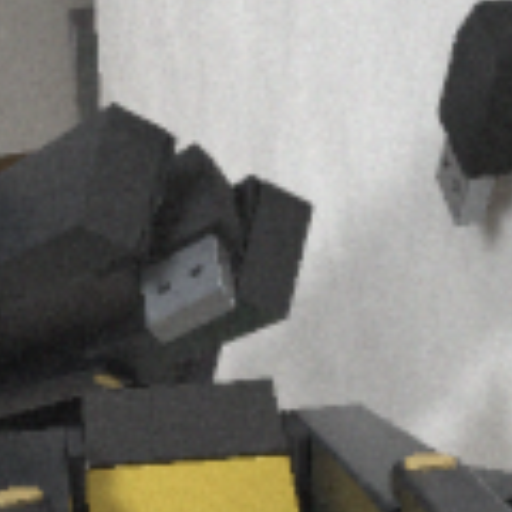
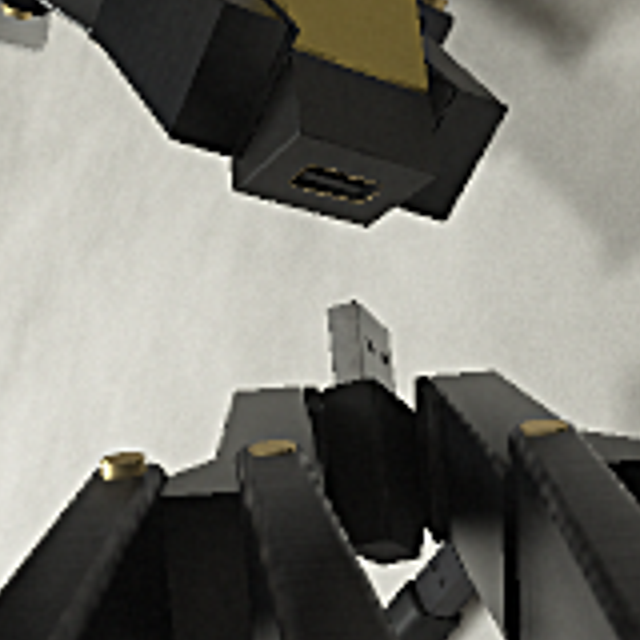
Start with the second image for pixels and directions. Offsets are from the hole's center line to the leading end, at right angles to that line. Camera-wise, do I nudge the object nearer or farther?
nearer
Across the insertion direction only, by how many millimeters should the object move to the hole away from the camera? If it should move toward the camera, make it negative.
-4.4 mm
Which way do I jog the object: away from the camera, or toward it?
toward
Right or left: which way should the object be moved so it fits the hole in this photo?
left
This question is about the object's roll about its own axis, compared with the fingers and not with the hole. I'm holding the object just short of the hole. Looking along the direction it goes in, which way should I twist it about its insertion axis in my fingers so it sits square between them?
Clockwise
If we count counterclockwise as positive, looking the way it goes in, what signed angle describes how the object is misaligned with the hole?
-30°
